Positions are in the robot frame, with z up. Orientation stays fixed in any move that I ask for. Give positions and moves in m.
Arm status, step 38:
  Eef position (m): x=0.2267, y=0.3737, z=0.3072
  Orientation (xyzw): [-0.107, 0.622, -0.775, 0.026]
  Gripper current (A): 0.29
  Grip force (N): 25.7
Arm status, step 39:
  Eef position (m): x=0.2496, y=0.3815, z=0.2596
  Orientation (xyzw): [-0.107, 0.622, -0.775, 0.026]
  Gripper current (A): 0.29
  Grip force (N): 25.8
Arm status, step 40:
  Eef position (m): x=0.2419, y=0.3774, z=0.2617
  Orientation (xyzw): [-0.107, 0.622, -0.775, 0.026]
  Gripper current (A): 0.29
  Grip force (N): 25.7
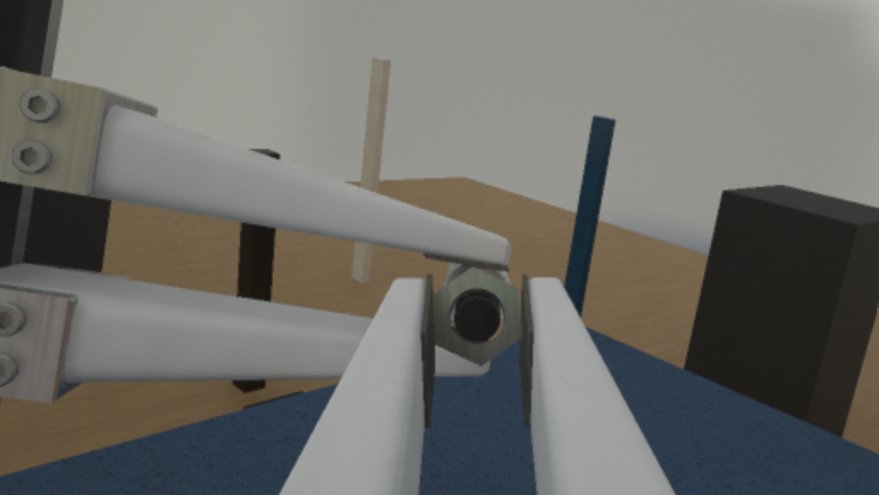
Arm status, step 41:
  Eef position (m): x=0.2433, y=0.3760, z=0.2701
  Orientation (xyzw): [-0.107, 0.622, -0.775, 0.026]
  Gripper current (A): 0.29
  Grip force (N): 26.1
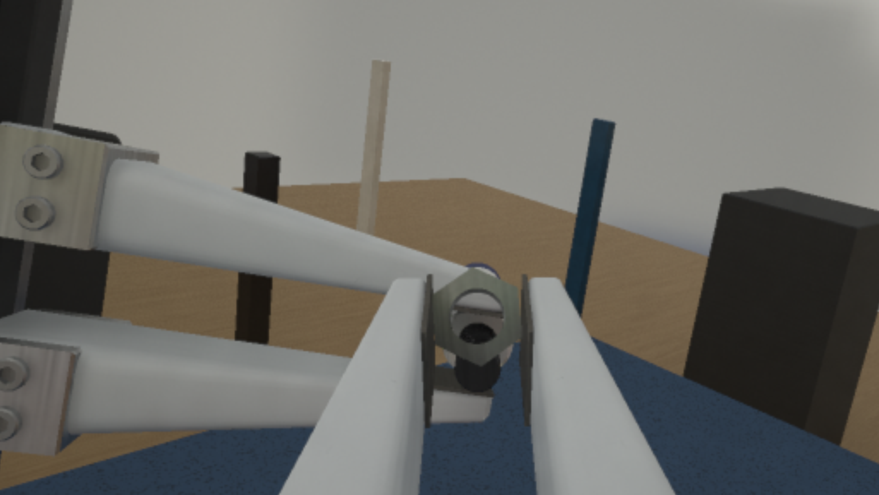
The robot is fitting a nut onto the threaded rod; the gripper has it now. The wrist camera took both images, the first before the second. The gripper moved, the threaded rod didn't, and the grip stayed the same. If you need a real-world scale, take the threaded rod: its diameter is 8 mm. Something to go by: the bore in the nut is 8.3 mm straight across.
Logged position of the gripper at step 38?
x=0.2267, y=0.3737, z=0.3072
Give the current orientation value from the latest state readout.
[-0.107, 0.622, -0.775, 0.026]
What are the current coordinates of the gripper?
x=0.2433, y=0.3760, z=0.2701
